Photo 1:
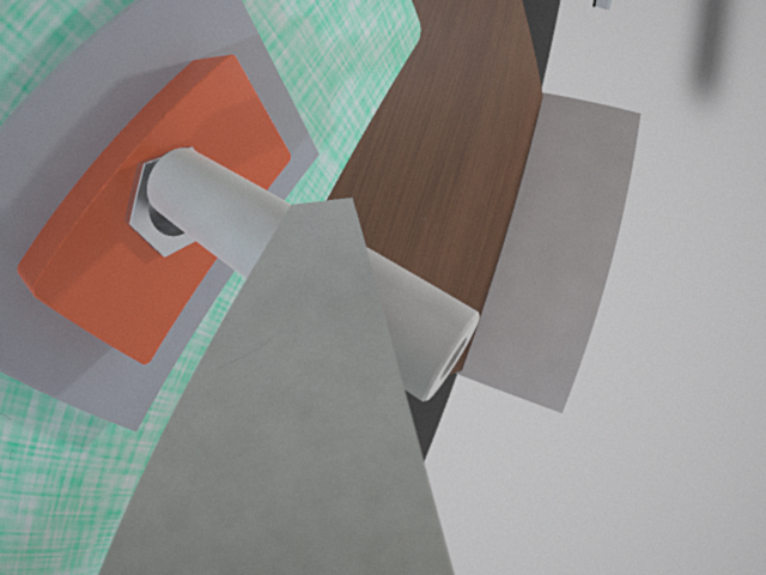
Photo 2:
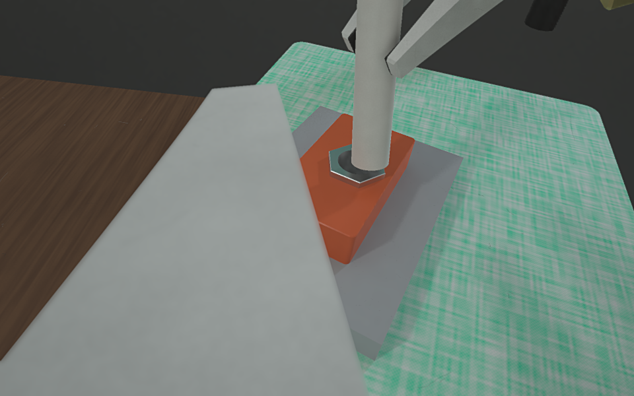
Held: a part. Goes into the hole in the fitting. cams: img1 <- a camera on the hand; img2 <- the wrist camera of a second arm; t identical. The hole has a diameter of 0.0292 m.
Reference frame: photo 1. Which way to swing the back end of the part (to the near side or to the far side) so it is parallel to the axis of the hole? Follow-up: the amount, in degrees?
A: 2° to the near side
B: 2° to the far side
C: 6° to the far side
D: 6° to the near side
D
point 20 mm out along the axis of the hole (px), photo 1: (205, 210)
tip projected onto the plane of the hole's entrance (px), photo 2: (368, 169)
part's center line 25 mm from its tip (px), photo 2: (371, 130)
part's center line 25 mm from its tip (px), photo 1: (213, 205)
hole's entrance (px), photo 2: (356, 161)
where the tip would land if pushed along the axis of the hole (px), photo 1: (167, 179)
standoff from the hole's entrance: 7 mm
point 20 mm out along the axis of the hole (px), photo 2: (360, 140)
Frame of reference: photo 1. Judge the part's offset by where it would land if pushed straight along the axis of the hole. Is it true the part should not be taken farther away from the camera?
No
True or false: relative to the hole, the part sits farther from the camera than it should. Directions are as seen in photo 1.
False
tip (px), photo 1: (176, 181)
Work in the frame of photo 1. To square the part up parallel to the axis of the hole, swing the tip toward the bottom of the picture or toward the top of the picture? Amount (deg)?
12° down
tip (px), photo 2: (369, 161)
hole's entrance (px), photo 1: (178, 202)
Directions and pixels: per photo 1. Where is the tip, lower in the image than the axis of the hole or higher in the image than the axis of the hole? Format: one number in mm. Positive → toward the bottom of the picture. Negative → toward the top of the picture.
-8
